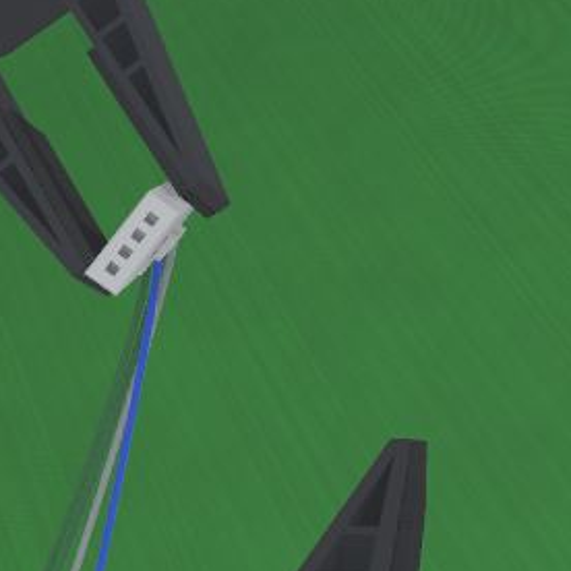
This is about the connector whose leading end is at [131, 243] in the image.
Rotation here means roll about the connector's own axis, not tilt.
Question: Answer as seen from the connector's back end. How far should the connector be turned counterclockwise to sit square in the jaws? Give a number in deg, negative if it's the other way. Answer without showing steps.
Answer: 15
